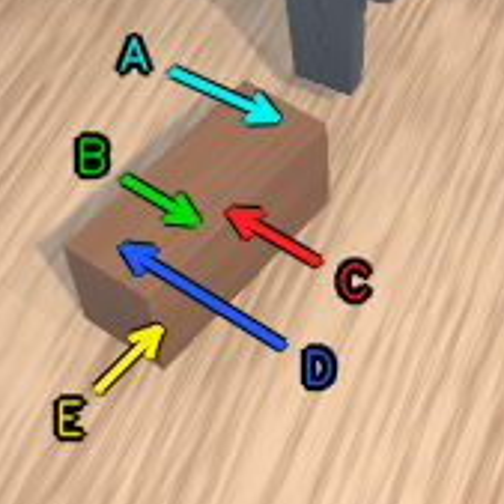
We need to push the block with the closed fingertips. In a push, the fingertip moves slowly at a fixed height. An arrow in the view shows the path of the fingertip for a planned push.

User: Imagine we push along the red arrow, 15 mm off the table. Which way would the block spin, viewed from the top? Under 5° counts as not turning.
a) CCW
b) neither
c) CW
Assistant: a

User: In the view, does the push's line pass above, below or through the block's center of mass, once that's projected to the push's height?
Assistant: Above it

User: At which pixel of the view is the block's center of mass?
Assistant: [205, 221]

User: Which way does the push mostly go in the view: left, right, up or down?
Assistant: left
